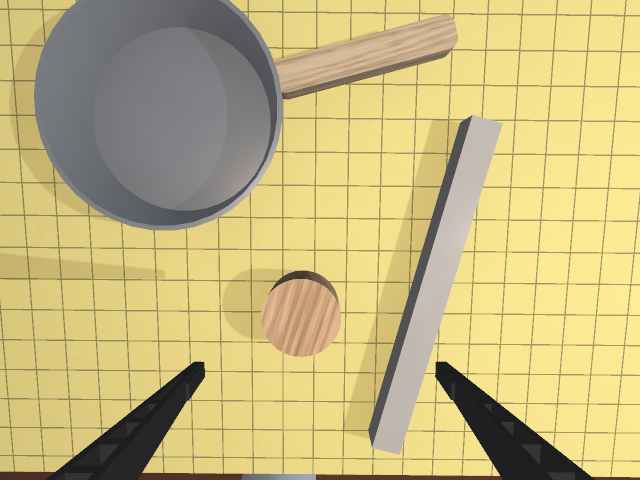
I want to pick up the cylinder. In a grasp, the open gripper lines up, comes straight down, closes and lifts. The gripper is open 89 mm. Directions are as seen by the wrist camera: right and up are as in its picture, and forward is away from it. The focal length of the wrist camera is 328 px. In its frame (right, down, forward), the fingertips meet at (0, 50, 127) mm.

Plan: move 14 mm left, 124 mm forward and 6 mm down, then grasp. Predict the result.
It's held firmly, and lifts cleanly.

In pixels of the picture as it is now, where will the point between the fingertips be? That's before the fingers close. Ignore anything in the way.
(301, 313)

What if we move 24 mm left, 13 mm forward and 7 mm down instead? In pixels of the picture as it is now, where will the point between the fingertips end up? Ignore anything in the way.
(264, 374)

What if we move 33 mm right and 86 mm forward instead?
(370, 316)

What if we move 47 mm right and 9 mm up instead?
(441, 346)
